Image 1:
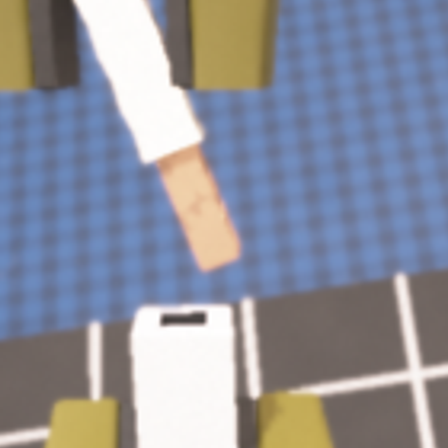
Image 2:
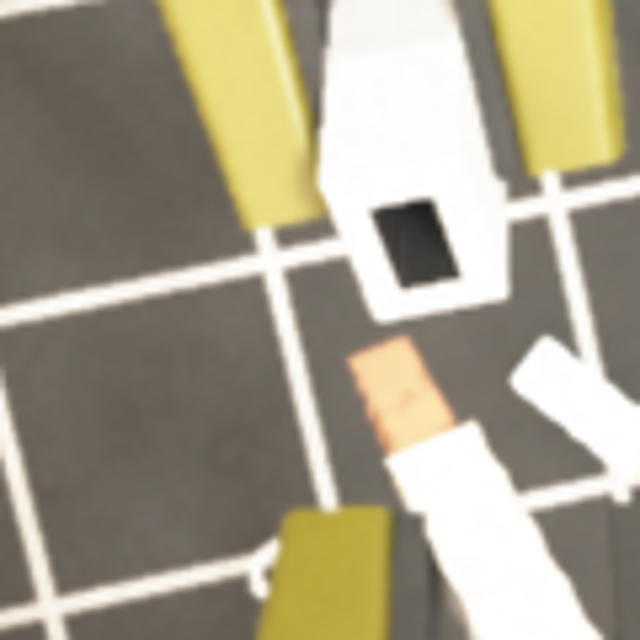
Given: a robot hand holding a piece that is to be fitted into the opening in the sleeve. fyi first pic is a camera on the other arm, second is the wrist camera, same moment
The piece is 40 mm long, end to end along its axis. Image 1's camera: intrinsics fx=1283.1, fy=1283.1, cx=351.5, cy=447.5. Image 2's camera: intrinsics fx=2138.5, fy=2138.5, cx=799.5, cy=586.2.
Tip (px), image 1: (222, 258)
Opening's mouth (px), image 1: (183, 318)
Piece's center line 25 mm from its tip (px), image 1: (132, 43)
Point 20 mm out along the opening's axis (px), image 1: (174, 128)
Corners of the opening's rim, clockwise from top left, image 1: (160, 312), (208, 310), (207, 325), (157, 327)
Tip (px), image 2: (390, 384)
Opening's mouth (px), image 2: (416, 244)
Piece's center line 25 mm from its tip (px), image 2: (506, 596)
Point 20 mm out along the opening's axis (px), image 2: (412, 435)
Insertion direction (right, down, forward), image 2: [-0.10, -0.75, 0.65]
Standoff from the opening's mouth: 5 mm
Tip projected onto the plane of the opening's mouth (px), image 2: (391, 337)
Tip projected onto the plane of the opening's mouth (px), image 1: (223, 303)

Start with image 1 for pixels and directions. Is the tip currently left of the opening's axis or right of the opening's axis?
Right

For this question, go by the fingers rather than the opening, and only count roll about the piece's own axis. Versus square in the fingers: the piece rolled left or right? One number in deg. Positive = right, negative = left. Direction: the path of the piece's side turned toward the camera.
10

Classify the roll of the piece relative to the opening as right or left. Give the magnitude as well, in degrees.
Left, 2°

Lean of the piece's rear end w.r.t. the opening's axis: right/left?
Left

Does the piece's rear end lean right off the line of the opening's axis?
No

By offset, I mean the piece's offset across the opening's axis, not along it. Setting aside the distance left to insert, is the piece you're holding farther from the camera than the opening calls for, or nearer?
Farther

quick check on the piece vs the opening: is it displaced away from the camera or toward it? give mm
away from the camera, 8 mm
